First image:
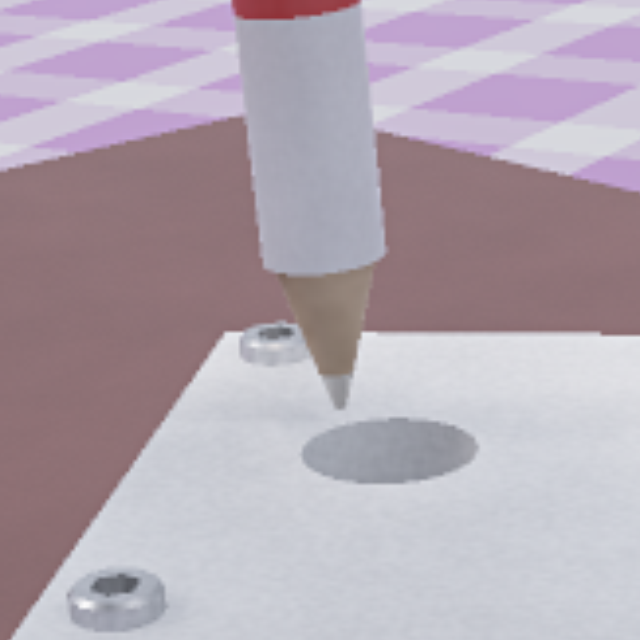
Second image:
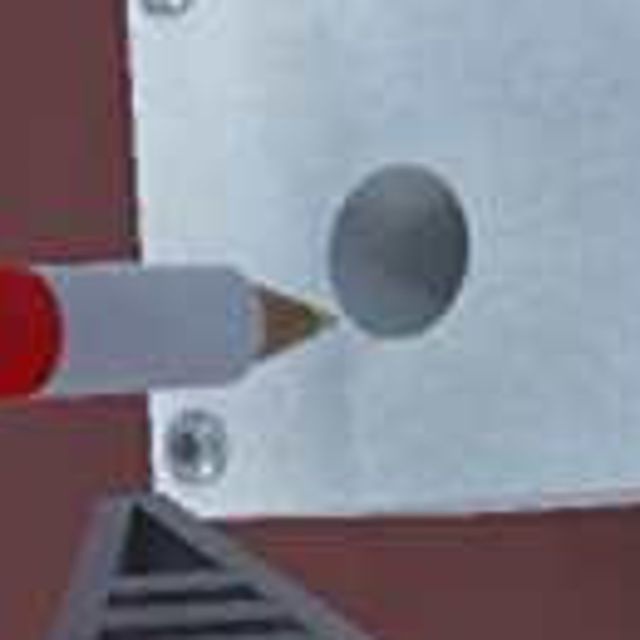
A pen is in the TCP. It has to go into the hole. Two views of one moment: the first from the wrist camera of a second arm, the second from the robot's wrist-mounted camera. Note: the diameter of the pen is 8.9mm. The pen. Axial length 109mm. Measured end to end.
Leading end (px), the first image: (340, 407)
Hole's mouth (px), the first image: (389, 450)
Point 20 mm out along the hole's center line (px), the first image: (376, 179)
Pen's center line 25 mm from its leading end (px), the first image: (304, 74)
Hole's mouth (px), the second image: (396, 252)
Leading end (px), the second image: (334, 321)
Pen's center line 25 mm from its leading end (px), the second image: (72, 330)
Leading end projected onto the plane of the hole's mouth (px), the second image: (347, 321)
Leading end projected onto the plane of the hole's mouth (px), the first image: (341, 424)
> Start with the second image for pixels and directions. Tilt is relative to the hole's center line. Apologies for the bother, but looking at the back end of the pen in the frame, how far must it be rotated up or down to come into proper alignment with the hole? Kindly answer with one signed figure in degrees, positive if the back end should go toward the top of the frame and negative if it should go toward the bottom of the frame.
+3°
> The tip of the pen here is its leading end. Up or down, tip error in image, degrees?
Up 3°
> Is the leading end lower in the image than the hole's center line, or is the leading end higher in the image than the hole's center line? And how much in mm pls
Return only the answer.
Lower, 5.2 mm
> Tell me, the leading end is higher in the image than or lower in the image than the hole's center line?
Lower
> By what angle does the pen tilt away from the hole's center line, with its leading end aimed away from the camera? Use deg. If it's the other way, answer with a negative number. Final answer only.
0
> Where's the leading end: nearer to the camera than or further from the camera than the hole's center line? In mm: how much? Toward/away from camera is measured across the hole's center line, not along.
Further, 4.0 mm
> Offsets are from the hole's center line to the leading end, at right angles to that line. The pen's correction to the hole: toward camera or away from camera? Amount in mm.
Toward camera, 4.0 mm.
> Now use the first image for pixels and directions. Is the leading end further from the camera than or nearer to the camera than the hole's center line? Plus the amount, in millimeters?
Further, 5.6 mm
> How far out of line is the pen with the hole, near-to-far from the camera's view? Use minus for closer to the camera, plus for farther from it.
+5.6 mm
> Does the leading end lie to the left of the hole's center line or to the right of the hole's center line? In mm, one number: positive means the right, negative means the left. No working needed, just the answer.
-3.4
